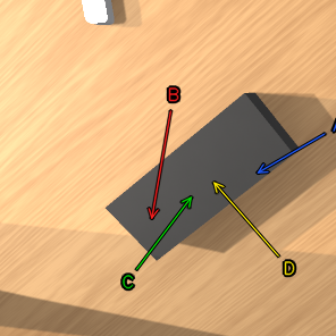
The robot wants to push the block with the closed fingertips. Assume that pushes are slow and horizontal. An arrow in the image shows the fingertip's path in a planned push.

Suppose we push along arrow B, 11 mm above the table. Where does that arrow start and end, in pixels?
From [170, 110] to [151, 218]

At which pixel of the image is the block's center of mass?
[206, 175]

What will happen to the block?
It slides, and turns counterclockwise by about 25° (seen from above).
